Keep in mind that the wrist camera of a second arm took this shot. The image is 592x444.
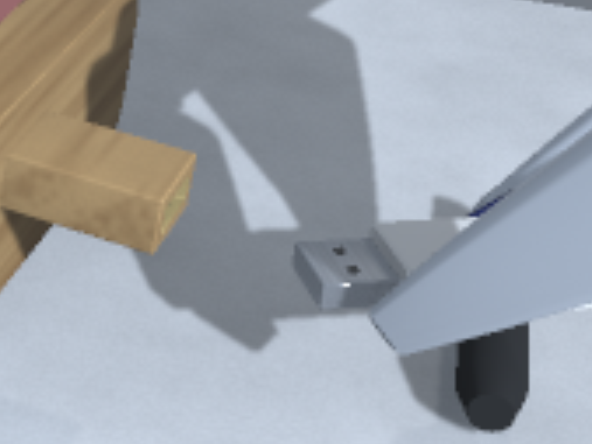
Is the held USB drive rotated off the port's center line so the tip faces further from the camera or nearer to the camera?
nearer

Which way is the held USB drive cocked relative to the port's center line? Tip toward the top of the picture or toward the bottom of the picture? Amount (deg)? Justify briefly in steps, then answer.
Tip at (307, 275)
10 mm back along its center line: (371, 271)
If it were straight, that would be at (374, 295)
The difference has a component of 22.2 px toward the top of the picture
At about 6.76 px/mm, that's 22.2 / 6.76 = 3.3 mm
Its rear end leans asin(3.3 / 10) = 19° that way, so its tip points toward the bottom of the picture
Answer: down, 19 degrees

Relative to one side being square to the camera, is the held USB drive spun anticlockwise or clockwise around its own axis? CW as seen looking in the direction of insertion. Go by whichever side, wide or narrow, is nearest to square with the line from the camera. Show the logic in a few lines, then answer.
Across its tip, its midline runs from (304, 287) to (309, 262)
Square to the camera, that would run from (308, 290) to (305, 260)
So it's rolled about 34° anticlockwise
Answer: anticlockwise

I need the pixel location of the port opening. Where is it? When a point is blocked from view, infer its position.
(175, 203)

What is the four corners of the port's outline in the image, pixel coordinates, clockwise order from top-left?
(190, 173), (184, 199), (160, 235), (165, 207)

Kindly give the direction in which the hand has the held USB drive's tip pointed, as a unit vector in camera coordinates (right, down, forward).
[-0.99, 0.04, -0.12]

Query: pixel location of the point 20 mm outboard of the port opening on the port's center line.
(304, 242)

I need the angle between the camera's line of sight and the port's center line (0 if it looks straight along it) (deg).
80 degrees

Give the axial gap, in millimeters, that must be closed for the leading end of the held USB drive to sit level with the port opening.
21.9 mm

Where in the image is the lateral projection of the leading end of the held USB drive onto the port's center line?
(316, 246)

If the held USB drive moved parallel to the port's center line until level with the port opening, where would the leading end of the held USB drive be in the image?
(165, 231)
